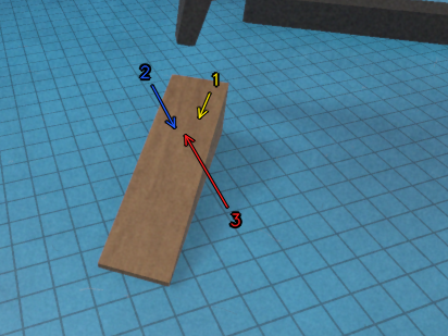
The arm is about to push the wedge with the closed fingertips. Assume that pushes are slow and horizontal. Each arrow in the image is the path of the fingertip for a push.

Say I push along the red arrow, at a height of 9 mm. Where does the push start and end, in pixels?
From (227, 207) to (185, 135)

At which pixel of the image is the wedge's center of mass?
(179, 153)

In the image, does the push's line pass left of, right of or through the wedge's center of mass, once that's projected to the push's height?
Right of it

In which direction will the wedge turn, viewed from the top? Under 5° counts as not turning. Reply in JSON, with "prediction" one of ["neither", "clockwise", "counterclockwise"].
{"prediction": "counterclockwise"}
